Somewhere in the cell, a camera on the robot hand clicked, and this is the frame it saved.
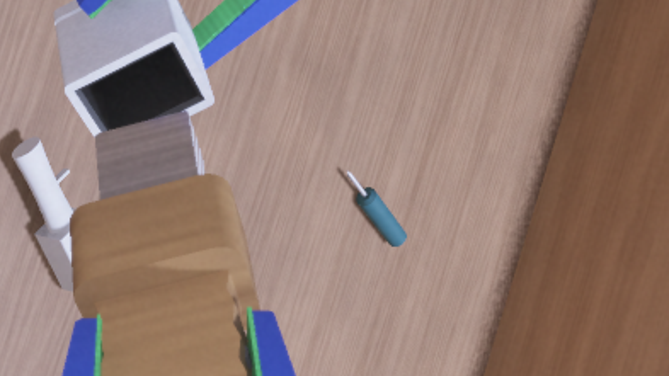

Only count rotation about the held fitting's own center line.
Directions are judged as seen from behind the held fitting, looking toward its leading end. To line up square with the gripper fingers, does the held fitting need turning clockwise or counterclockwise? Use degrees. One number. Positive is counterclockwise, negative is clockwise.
-13

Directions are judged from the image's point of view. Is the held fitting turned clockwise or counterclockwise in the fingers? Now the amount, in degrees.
13° counterclockwise
